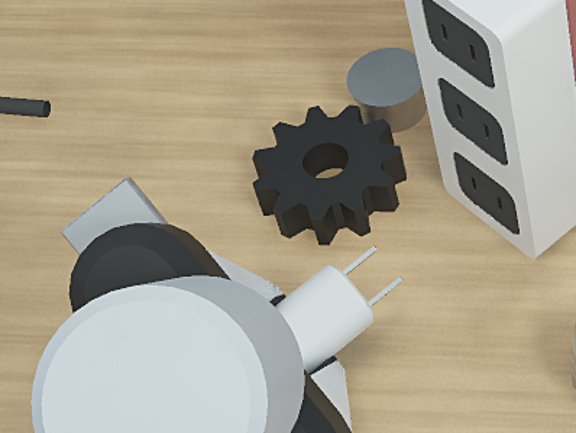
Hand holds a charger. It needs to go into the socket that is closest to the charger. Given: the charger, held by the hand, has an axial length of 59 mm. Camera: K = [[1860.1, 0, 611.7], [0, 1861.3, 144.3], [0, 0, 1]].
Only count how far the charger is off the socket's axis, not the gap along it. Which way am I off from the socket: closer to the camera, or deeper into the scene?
Closer to the camera.

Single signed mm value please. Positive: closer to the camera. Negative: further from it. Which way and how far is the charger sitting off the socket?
3

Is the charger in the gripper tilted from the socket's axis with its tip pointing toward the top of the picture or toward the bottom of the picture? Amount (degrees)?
0 degrees

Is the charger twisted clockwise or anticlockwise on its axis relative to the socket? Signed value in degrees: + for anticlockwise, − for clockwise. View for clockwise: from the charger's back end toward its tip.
-32

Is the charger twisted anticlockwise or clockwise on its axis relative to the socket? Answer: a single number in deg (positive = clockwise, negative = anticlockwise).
32
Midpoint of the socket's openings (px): (486,194)
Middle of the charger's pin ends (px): (387,264)
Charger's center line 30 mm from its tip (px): (315,322)
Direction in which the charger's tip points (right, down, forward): [0.70, -0.57, 0.42]
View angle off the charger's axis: 73 degrees
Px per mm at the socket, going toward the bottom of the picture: 3.0
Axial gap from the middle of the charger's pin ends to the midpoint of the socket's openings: 43 mm
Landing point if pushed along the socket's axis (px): (485,186)
